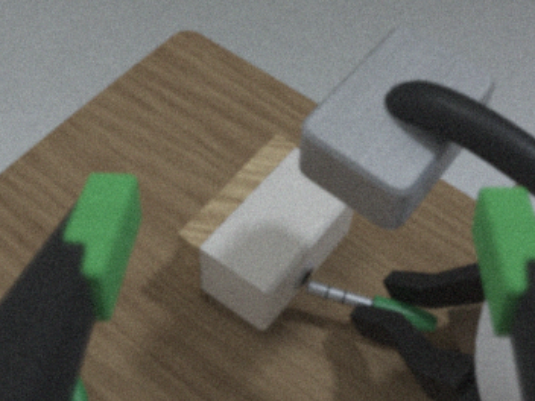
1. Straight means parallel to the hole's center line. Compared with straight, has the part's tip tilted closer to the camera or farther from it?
Closer to the camera.
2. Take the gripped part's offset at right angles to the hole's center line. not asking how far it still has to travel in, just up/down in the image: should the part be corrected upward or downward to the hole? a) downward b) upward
b
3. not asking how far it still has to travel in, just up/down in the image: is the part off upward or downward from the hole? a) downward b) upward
a
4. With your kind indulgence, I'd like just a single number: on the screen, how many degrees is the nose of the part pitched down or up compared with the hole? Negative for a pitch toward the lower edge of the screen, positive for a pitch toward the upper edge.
-16.4°
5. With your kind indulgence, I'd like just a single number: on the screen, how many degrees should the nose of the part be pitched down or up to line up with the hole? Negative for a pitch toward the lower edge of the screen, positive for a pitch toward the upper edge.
+16.4°
